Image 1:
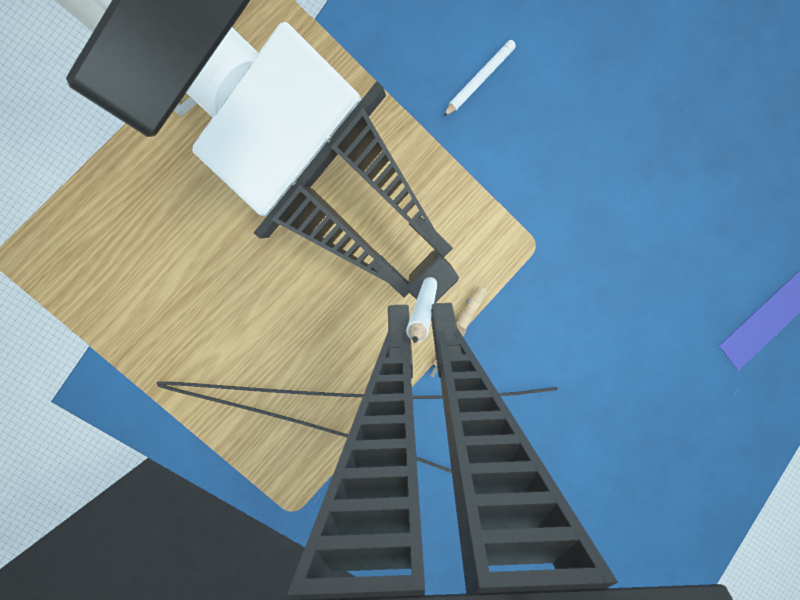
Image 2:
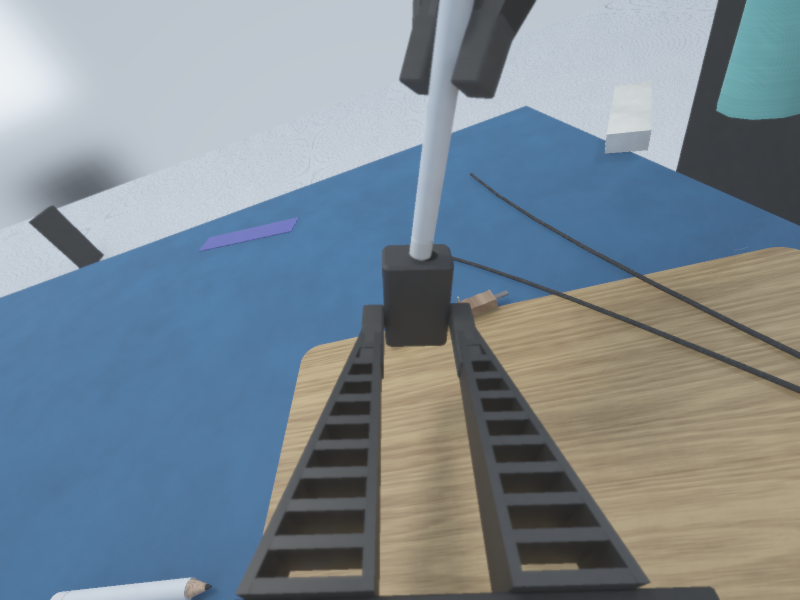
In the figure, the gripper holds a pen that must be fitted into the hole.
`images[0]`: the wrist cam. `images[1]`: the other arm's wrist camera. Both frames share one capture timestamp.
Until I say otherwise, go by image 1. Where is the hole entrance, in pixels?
(428, 288)
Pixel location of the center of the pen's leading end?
(430, 283)
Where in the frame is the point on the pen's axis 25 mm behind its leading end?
(427, 294)
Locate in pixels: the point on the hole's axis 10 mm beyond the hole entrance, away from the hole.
(429, 292)
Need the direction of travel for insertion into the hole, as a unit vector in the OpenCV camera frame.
[0.04, -0.26, 0.97]
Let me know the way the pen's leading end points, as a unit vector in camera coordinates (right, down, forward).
[0.15, -0.27, 0.95]
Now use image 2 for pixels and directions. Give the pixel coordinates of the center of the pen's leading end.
(420, 255)
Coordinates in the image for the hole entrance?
(426, 254)
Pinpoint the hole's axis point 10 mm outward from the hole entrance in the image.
(427, 231)
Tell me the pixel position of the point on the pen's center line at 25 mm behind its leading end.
(428, 195)
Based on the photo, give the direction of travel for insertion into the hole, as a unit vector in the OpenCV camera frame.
[0.01, 0.79, 0.61]
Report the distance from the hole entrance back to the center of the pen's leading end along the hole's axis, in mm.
0.5
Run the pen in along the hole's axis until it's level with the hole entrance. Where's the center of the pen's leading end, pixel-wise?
(419, 256)
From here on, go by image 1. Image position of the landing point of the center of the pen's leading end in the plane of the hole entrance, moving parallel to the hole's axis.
(430, 283)
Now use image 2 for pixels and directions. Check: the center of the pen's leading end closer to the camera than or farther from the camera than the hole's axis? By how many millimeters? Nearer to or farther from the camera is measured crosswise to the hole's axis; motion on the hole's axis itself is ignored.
2.0 mm closer
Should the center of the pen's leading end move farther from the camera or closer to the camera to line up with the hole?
farther
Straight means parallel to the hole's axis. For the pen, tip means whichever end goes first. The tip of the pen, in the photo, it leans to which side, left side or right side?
left
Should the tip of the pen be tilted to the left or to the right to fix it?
The tip should be tilted to the right.
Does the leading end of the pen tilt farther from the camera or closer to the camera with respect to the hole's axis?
farther
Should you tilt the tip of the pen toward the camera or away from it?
toward
